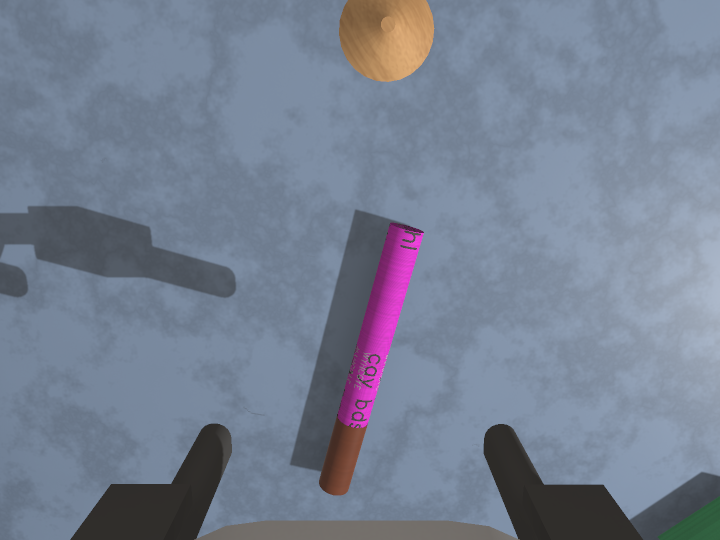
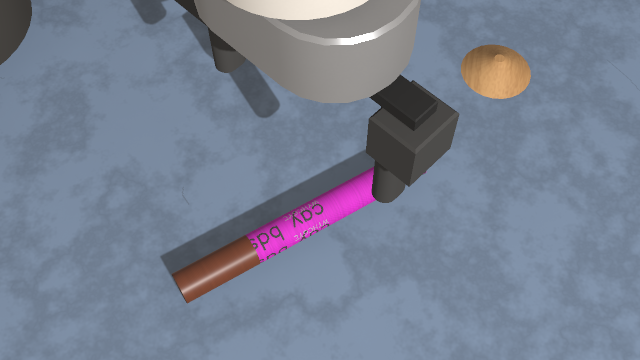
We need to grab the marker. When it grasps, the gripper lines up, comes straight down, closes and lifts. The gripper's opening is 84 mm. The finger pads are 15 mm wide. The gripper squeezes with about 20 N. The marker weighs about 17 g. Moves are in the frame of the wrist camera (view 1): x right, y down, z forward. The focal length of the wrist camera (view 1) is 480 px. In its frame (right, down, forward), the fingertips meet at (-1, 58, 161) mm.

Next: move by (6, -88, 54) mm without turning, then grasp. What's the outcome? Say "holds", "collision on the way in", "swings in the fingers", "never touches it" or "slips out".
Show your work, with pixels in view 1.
Open fingertips: (277, 202) and (465, 202)
Their height above the table: 9 mm
Way in: clear.
Between the pads: nothing. They close 2 mm to the side of it.
Answer: never touches it
